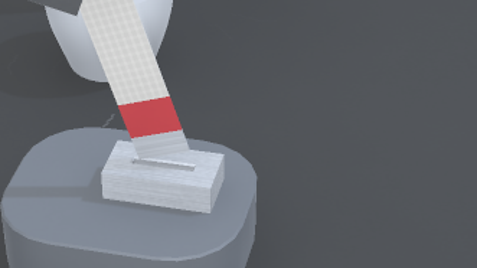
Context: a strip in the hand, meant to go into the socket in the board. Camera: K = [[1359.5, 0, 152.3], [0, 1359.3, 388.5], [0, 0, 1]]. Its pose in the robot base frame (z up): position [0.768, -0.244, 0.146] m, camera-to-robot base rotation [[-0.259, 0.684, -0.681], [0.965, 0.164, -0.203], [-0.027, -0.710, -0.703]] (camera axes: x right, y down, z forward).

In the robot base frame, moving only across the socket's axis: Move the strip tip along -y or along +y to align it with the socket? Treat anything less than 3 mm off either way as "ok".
ok
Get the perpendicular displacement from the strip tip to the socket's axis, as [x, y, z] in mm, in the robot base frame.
[0.1, -0.3, 0.0]
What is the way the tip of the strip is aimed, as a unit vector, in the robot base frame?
[0.06, 0.34, -0.94]
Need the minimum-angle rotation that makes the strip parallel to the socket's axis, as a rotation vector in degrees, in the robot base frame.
[-20, 3, 0]
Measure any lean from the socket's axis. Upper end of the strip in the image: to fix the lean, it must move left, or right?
right
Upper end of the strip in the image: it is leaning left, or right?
left
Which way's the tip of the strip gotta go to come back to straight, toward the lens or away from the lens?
Away
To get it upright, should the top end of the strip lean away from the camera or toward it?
toward
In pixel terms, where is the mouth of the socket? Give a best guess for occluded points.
(163, 163)
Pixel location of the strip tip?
(164, 155)
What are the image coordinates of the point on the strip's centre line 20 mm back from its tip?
(121, 43)
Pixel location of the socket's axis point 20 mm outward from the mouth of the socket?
(160, 54)
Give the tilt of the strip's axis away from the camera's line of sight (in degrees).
65 degrees
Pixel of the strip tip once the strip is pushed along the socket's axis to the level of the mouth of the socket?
(164, 163)
